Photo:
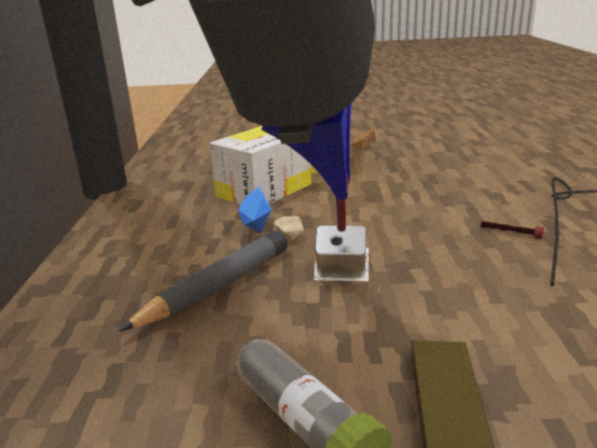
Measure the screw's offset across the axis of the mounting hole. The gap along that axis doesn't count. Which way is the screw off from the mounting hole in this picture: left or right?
right

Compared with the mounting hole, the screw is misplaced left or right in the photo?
Right

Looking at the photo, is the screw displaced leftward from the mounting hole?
No
